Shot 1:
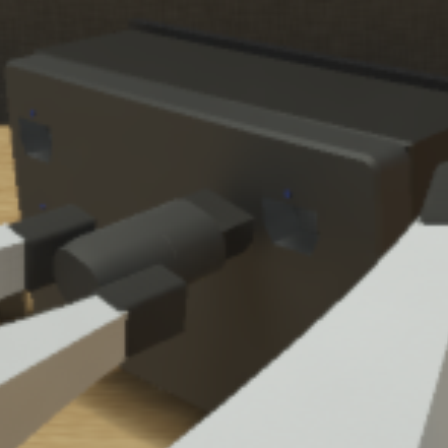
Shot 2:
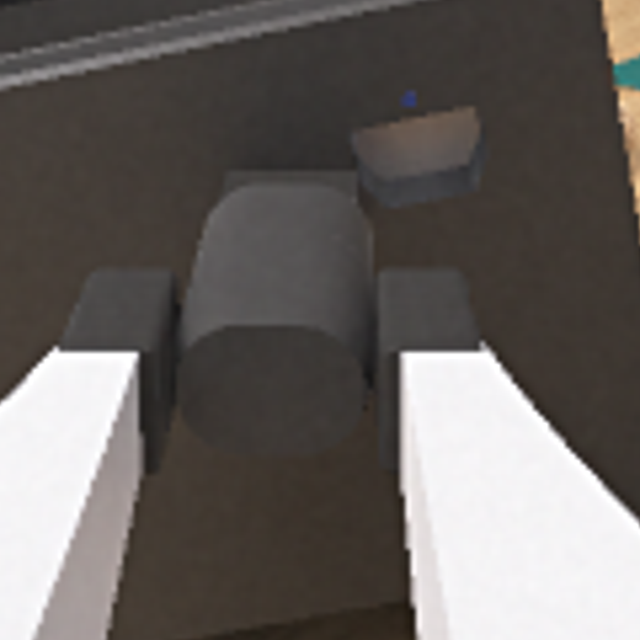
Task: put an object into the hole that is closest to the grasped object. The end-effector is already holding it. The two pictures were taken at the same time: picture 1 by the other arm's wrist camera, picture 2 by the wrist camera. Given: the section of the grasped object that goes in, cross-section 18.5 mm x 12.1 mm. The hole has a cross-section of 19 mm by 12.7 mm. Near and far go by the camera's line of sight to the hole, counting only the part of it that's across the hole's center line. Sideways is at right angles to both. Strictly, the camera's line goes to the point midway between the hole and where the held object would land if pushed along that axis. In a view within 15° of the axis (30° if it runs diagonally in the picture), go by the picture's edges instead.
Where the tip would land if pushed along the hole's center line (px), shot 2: (293, 202)
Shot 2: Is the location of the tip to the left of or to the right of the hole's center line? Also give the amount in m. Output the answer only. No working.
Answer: 0.019 m left
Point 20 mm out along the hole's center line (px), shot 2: (430, 209)
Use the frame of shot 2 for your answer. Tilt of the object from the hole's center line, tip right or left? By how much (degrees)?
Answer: 1° right
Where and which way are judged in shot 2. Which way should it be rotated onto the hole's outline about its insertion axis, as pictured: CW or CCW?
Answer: CCW
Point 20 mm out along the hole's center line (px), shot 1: (235, 251)
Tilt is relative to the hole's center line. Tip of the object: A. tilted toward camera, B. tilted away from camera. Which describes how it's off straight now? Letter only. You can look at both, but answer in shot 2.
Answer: A
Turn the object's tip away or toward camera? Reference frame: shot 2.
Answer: away
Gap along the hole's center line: 0.003 m
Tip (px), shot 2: (292, 209)
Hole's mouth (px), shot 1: (290, 227)
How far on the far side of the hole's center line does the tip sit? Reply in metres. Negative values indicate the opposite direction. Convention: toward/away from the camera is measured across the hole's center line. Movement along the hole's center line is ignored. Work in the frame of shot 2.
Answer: +0.006
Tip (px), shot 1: (229, 221)
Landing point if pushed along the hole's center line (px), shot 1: (237, 218)
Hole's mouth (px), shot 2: (421, 159)
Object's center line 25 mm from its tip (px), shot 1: (159, 251)
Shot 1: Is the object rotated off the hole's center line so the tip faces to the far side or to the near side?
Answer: Near side
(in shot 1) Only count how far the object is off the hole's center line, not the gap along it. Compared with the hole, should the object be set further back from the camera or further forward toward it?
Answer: Further forward
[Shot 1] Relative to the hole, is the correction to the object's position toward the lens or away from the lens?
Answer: Toward the lens
